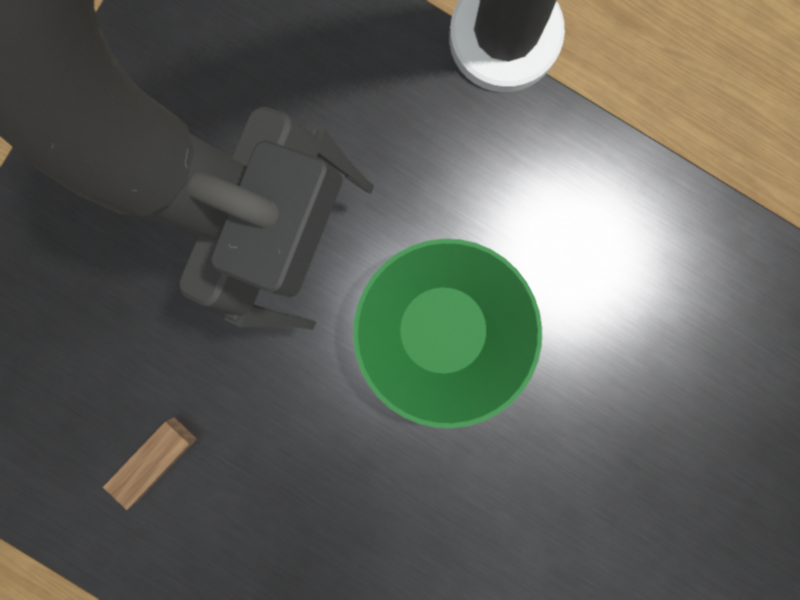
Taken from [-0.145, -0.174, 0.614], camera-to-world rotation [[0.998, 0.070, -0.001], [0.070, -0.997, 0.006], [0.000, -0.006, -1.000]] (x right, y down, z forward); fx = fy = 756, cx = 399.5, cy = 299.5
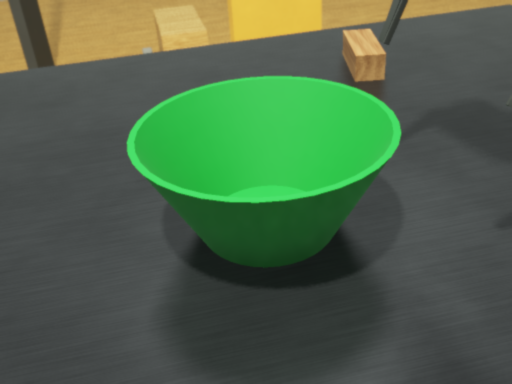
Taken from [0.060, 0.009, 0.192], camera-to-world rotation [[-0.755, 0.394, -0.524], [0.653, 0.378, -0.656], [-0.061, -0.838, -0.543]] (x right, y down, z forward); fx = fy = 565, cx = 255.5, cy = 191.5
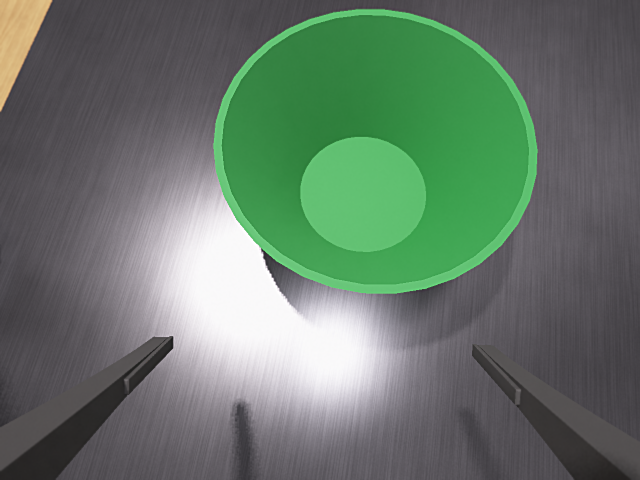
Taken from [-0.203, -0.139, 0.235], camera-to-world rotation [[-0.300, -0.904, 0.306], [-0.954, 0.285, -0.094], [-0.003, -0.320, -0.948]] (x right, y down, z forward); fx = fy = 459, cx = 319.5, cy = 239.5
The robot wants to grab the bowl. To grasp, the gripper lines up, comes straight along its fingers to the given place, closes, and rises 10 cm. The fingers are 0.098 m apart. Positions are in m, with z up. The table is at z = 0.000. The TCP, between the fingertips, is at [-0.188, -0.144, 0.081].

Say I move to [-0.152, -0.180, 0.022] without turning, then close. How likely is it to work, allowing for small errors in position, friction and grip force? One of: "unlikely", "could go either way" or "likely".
unlikely

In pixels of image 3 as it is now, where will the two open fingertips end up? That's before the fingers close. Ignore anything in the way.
[269, 260] and [473, 265]

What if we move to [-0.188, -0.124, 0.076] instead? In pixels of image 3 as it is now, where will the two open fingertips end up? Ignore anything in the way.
[119, 361] and [413, 369]

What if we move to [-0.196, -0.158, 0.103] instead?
[202, 346] and [553, 355]

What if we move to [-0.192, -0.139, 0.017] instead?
[206, 368] and [420, 373]

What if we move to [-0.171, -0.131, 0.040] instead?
[163, 322] and [396, 327]

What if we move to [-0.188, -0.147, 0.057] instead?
[200, 346] and [459, 353]

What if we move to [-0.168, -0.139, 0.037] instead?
[182, 310] and [410, 316]

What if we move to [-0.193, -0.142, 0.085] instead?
[167, 356] and [476, 364]

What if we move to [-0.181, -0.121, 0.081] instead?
[101, 342] and [399, 350]
